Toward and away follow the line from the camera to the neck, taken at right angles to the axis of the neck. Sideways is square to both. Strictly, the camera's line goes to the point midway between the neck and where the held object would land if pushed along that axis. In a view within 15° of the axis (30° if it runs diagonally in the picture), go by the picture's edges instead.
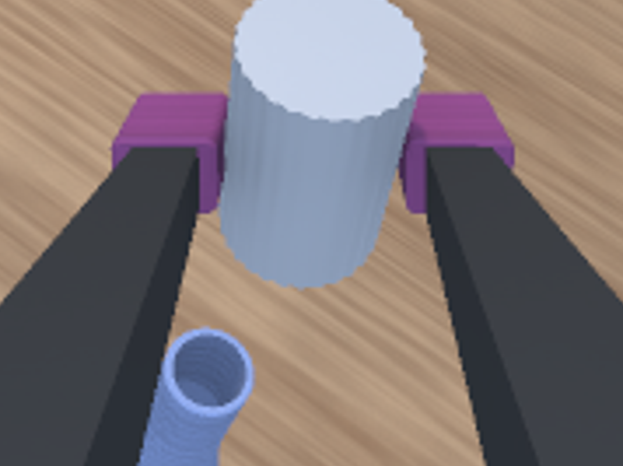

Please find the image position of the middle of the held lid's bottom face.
[298, 217]

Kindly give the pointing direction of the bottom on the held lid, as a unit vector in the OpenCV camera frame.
[-0.10, 0.69, 0.72]

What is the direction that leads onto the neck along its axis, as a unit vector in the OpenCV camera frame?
[-0.28, 0.65, 0.71]

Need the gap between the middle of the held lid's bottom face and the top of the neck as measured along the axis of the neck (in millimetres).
35.2

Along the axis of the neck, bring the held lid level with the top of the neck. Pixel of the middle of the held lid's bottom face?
[227, 349]

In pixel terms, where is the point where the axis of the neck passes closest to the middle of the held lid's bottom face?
[280, 240]

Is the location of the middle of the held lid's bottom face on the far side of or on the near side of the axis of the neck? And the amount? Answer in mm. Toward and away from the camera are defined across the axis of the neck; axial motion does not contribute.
4.1 mm to the far side

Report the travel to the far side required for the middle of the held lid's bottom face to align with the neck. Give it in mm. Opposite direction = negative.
-4.1

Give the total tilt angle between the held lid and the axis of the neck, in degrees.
11
